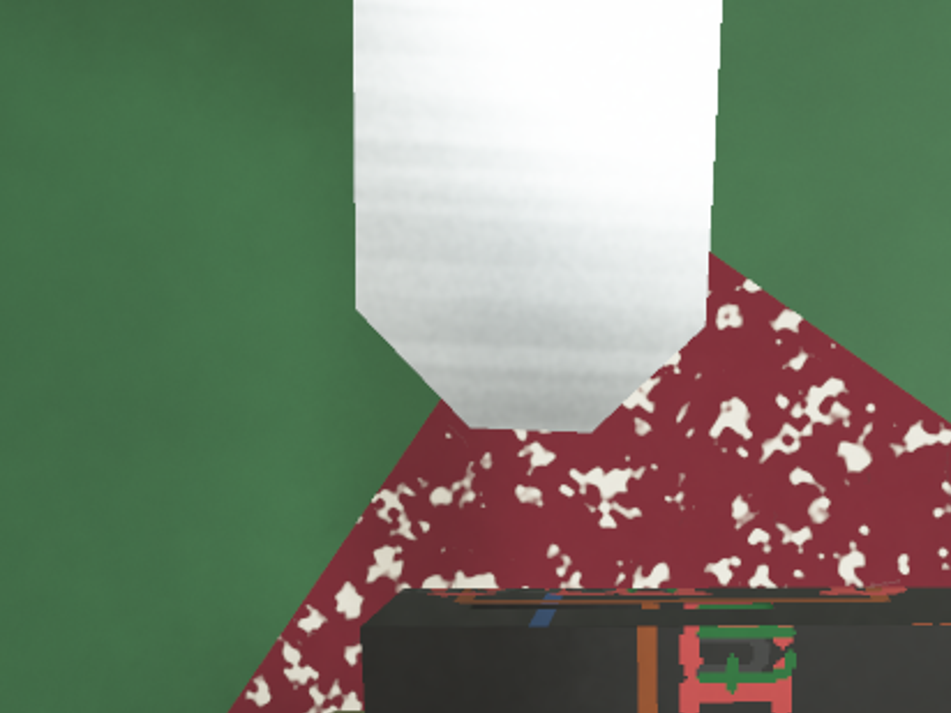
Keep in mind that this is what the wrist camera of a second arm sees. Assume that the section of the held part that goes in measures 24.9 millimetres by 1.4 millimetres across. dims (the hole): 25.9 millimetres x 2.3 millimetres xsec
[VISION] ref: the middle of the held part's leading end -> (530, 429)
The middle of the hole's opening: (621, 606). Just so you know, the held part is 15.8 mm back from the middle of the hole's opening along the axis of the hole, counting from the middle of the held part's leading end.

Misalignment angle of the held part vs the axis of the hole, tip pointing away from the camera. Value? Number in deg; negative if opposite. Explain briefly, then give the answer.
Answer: Tip at (530, 429)
20 mm back along its center line: (536, 140)
If it were straight, that would be at (522, 140)
The difference has a component of 0.3 px towards the camera
At about 2.03 px/mm, that's 0.3 / 2.03 = 0.1 mm
Its rear end leans asin(0.1 / 20) = 0° that way
=> 0
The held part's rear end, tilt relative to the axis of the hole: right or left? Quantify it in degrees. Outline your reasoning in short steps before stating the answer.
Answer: Tip at (530, 429)
20 mm back along its center line: (536, 140)
If it were straight, that would be at (522, 140)
The difference has a component of 14.4 px right
At about 14.35 px/mm, that's 14.4 / 14.35 = 1.0 mm
Its rear end leans asin(1.0 / 20) = 3° that way, so its tip points left
=> 3° right
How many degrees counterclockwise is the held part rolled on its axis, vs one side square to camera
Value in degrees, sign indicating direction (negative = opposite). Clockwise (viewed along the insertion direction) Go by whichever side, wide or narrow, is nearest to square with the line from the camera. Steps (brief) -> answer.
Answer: Across its tip, its midline runs from (470, 427) to (590, 432)
Square to the camera, that would run from (470, 427) to (590, 432)
So it's rolled about 0°
=> 0
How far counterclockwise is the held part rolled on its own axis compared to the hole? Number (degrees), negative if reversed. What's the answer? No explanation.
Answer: 6
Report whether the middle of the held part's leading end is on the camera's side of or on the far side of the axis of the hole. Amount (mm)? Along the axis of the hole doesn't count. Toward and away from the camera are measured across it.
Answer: 12.0 mm to the camera's side
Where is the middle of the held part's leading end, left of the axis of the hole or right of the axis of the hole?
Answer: Left
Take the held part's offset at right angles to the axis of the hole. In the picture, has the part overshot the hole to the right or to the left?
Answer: It has overshot to the left.
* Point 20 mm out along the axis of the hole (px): (618, 366)
